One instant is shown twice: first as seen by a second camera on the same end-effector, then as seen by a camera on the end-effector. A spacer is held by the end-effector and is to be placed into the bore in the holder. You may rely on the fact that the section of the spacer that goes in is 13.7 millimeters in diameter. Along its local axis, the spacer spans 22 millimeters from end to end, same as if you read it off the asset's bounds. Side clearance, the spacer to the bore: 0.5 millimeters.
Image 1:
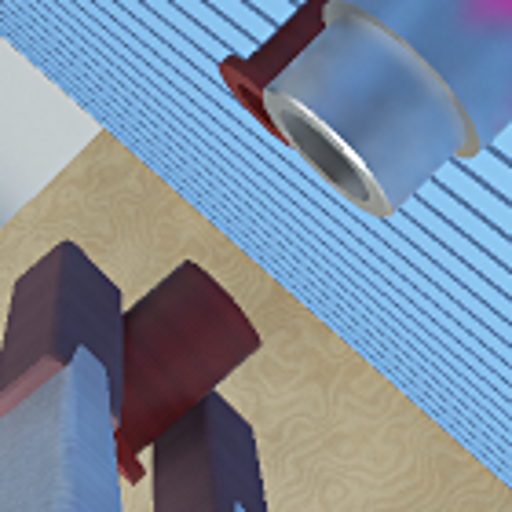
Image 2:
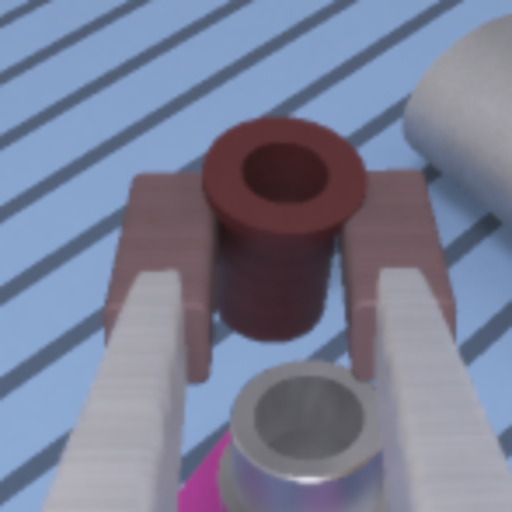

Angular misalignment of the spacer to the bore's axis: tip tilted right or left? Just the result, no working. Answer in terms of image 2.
left
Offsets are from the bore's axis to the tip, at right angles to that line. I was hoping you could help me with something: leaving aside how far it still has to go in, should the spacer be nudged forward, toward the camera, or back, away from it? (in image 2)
forward
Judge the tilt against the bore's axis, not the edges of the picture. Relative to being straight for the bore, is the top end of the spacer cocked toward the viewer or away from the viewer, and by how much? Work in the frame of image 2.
Toward the viewer, 4.3°
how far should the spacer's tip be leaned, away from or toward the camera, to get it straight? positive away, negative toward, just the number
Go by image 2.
-4.3°
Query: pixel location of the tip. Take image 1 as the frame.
(222, 304)
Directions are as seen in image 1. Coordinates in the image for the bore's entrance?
(324, 155)
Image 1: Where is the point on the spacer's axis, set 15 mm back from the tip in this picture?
(127, 386)
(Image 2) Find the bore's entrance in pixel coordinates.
(309, 417)
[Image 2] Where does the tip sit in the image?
(269, 299)
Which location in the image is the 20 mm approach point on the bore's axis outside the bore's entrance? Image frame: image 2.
(309, 312)
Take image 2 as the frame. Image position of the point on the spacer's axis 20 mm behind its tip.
(283, 185)
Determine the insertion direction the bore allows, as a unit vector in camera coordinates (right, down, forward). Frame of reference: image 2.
[0.01, 0.76, 0.65]
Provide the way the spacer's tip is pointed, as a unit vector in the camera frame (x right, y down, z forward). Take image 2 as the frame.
[-0.09, 0.70, 0.71]
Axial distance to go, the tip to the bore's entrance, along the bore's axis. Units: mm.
20 mm
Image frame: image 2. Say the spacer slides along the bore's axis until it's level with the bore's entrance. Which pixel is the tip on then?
(271, 406)
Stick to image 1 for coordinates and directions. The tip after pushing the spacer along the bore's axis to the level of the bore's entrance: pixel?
(343, 184)
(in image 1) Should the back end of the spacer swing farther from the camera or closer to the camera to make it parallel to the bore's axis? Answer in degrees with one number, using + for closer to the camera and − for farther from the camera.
-5.8
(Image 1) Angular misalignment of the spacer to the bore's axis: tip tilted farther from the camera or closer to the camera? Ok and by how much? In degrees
farther, 5.8°
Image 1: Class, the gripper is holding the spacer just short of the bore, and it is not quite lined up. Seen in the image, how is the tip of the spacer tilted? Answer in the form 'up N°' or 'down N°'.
down 3.6°
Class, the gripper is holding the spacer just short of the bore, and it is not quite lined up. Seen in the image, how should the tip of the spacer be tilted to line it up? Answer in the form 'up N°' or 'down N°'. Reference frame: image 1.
up 3.6°
